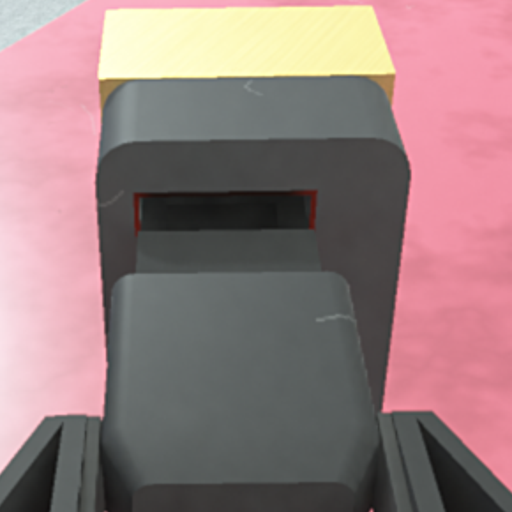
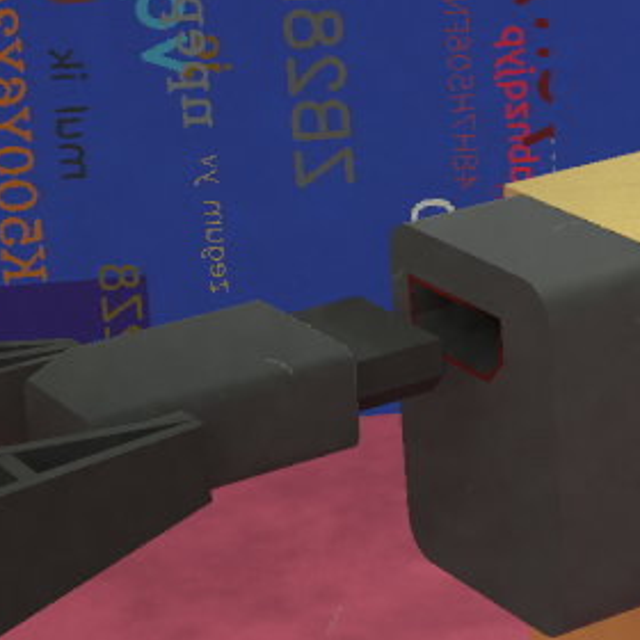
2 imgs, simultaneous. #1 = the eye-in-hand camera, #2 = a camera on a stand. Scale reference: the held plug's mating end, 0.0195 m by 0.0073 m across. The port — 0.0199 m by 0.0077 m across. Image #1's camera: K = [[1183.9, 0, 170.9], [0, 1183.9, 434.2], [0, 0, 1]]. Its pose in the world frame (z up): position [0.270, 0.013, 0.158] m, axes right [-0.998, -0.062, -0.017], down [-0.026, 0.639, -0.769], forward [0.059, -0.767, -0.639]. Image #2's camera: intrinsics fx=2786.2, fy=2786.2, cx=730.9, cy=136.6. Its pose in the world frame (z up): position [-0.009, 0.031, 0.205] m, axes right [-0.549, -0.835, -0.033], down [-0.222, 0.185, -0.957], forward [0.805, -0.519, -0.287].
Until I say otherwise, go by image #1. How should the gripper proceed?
It's lined up and straight, so slide it straight in.
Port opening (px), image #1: [224, 225]
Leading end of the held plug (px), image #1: [225, 257]
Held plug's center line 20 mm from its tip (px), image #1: [232, 363]
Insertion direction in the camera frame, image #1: [0.00, -0.64, 0.77]
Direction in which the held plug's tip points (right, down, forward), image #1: [0.00, -0.64, 0.77]
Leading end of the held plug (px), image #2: [402, 345]
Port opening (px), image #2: [455, 330]
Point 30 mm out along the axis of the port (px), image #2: [228, 393]
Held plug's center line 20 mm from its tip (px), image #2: [250, 387]
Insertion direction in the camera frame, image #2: [0.80, -0.20, 0.57]
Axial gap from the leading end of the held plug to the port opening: 7.2 mm
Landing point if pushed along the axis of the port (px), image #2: [454, 330]
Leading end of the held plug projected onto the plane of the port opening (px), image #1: [223, 225]
